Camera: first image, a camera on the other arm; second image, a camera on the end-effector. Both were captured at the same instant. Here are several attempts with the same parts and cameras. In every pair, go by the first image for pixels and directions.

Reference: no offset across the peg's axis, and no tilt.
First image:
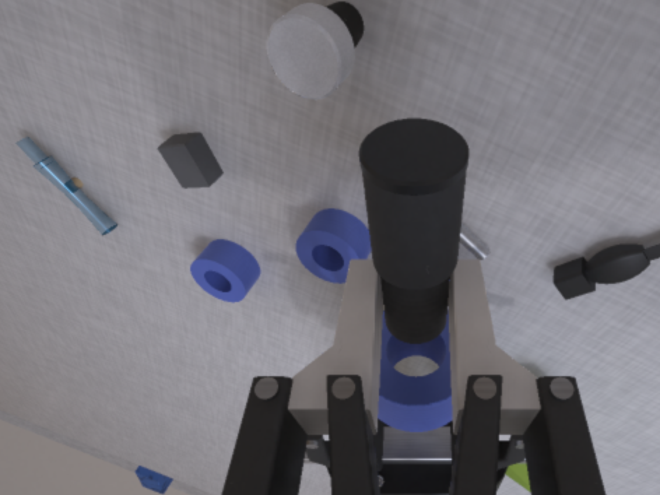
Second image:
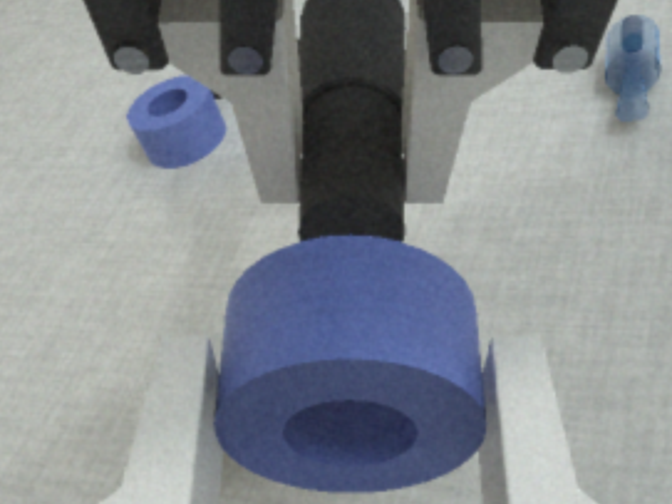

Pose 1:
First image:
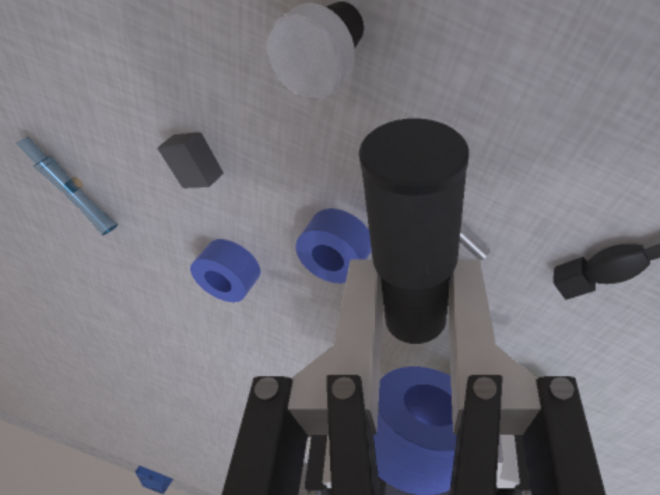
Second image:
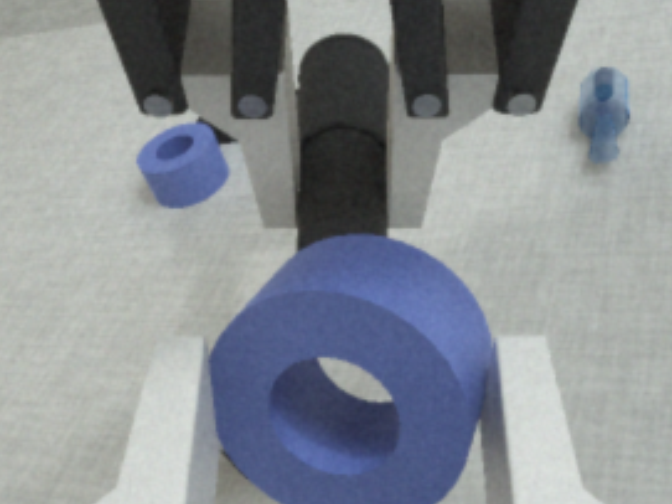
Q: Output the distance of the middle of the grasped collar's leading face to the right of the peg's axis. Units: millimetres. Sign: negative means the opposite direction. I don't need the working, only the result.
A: 5.3
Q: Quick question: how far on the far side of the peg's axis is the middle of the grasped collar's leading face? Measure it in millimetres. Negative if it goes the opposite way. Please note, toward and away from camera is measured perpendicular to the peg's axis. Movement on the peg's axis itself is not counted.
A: -11.6
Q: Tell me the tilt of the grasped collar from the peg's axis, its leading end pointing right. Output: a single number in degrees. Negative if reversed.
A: 16
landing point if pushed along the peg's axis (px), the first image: (434, 353)
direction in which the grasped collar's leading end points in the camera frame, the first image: [0.28, -0.83, -0.47]
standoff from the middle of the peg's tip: 32.3 mm

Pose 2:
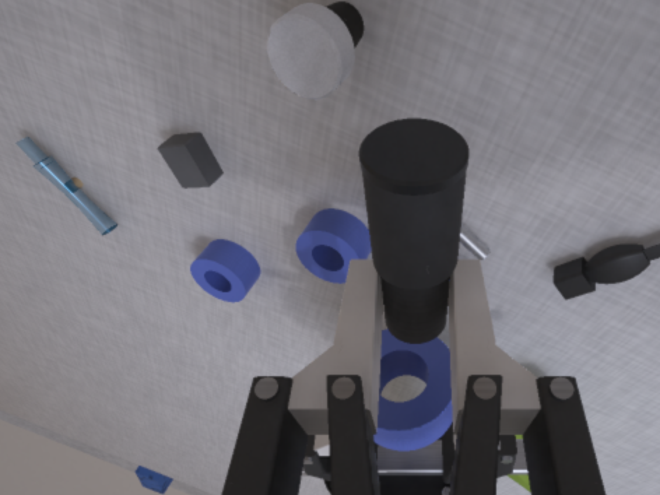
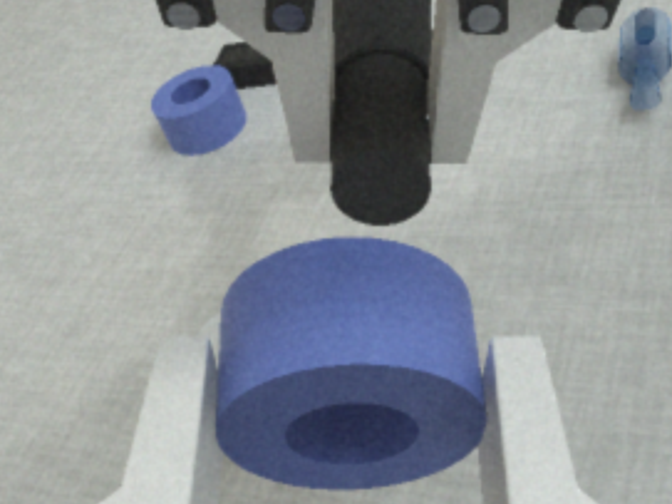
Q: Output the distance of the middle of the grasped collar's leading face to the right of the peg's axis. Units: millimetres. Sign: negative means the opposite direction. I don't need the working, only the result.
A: -5.4
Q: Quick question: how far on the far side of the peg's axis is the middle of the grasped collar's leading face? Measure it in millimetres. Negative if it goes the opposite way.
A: -2.2
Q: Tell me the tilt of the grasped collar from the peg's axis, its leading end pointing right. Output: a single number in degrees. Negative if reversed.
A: -4
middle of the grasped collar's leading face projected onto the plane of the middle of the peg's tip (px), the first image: (397, 324)
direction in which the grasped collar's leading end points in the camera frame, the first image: [-0.06, -0.57, -0.82]
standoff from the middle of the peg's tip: 29.9 mm

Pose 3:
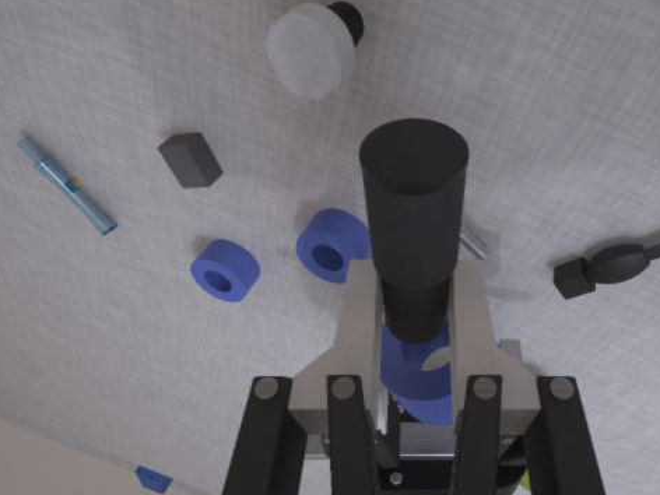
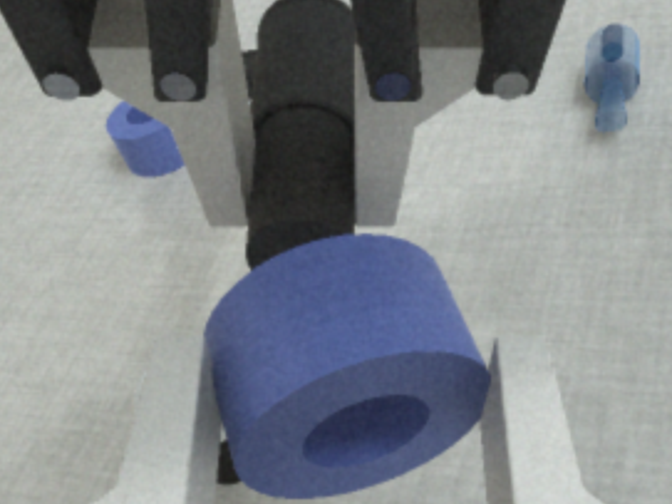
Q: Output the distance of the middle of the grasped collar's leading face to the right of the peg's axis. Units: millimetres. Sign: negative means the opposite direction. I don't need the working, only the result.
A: 4.3
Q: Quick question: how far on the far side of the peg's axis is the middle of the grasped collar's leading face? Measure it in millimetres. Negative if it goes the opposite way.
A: -0.2
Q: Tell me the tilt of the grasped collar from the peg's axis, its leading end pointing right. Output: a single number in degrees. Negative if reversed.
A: -18
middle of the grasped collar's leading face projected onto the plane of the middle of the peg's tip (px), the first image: (431, 318)
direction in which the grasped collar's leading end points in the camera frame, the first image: [-0.31, -0.56, -0.77]
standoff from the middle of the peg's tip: 12.9 mm

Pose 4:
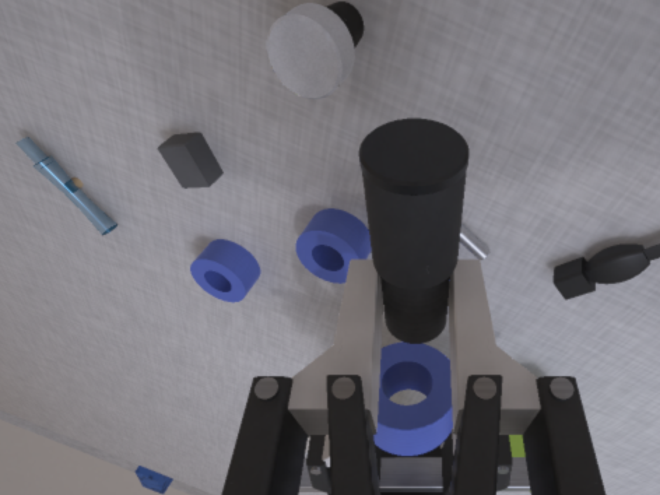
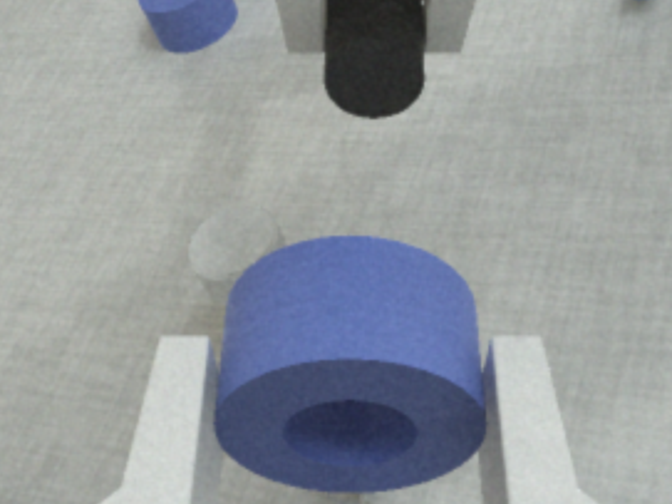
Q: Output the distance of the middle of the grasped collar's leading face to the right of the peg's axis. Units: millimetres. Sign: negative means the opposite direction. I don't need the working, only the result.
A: -3.4
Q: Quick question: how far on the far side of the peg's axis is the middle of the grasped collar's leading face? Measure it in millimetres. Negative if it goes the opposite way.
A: 3.3
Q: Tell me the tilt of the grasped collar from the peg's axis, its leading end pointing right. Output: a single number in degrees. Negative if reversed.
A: 0
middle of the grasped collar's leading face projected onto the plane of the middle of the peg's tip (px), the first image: (403, 308)
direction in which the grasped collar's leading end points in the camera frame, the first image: [-0.01, -0.68, -0.73]
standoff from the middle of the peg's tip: 46.3 mm

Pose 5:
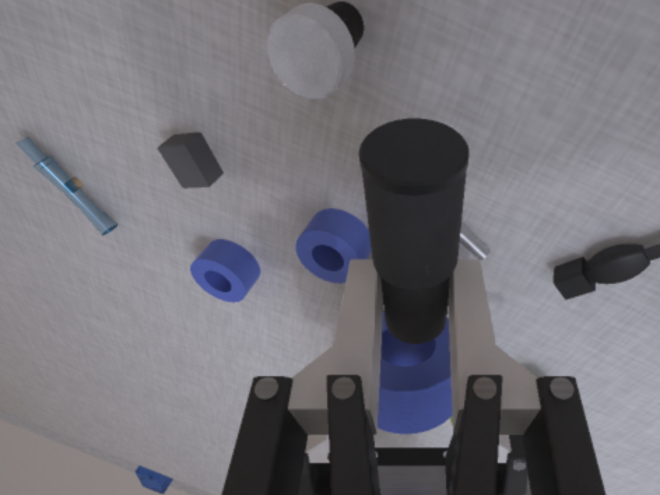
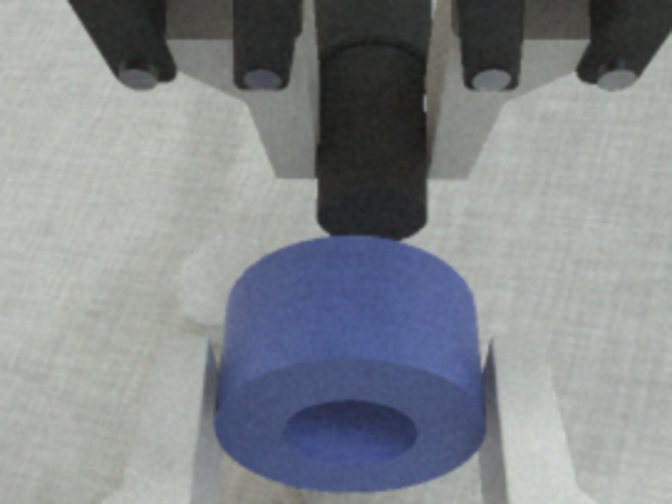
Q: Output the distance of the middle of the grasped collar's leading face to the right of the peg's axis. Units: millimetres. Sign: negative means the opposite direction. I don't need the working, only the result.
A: -3.2
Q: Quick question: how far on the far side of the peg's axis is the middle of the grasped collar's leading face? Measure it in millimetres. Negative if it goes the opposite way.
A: 1.5
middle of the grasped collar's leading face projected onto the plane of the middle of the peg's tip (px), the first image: (404, 313)
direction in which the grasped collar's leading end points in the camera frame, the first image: [0.00, -0.78, -0.62]
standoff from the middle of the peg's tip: 16.6 mm
